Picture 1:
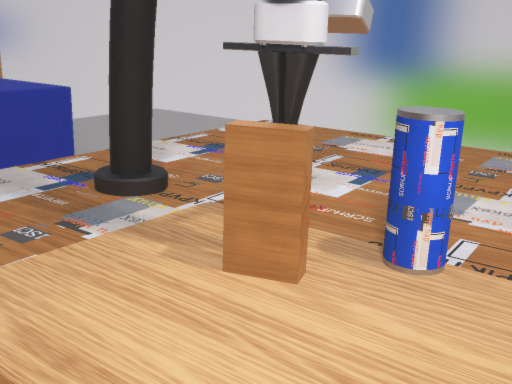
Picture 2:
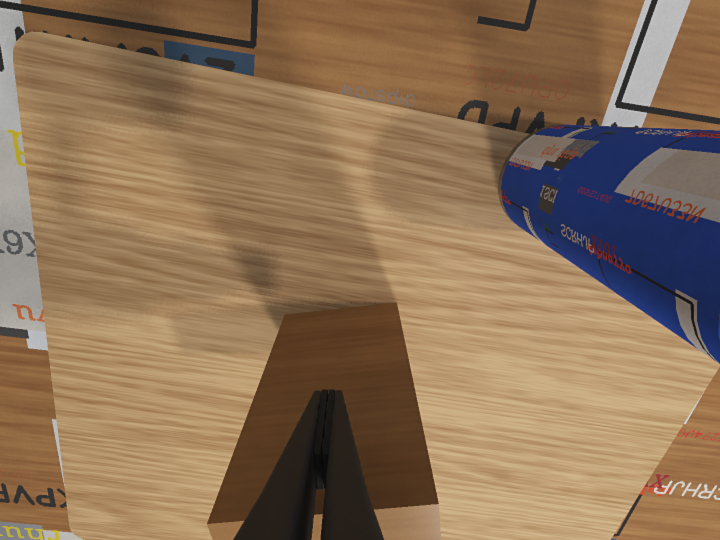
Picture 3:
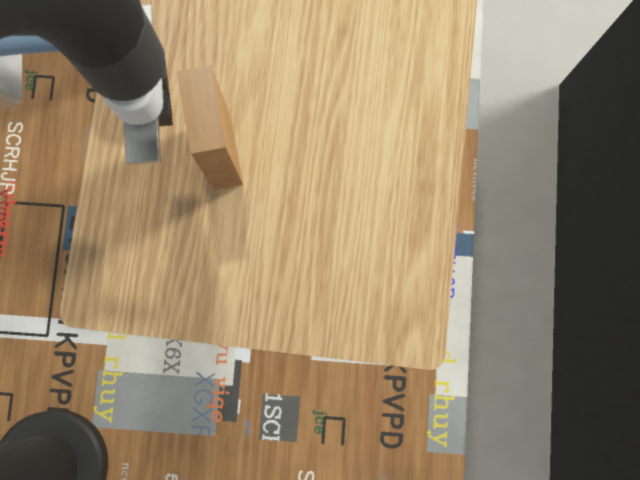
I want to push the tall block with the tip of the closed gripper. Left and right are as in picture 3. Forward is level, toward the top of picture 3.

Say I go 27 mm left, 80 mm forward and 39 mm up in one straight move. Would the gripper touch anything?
No
